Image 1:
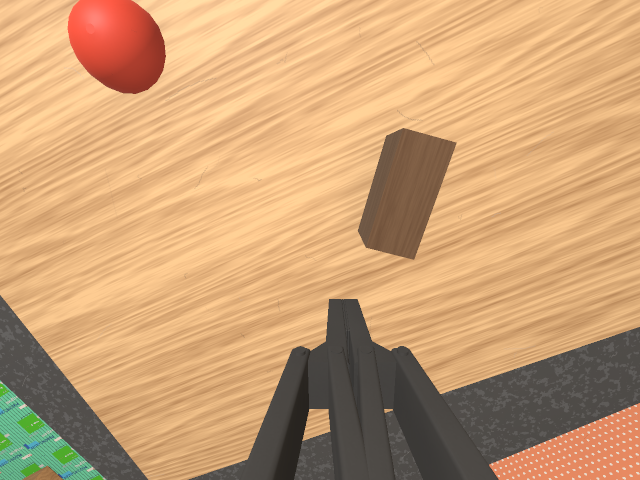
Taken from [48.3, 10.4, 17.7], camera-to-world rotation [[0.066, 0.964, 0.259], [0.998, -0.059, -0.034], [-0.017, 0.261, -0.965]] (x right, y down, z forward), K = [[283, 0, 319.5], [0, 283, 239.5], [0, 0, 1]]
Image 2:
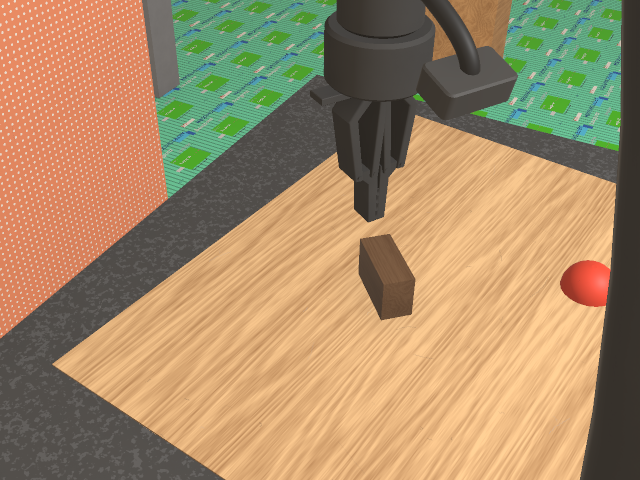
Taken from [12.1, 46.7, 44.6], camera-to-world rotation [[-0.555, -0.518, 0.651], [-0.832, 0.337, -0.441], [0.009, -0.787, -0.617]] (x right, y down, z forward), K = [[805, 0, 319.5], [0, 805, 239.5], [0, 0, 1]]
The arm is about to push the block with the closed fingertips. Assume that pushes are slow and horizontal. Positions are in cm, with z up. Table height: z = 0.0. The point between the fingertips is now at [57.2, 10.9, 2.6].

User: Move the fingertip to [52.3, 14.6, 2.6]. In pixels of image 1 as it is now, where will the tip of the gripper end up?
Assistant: [405, 232]

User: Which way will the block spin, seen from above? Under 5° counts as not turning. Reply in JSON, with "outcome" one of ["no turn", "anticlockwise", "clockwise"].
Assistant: {"outcome": "anticlockwise"}

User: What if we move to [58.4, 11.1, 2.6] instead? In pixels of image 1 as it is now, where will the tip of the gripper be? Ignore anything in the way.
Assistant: [347, 333]

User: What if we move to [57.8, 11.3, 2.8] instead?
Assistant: [349, 327]

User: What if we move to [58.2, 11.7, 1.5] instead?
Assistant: [354, 321]
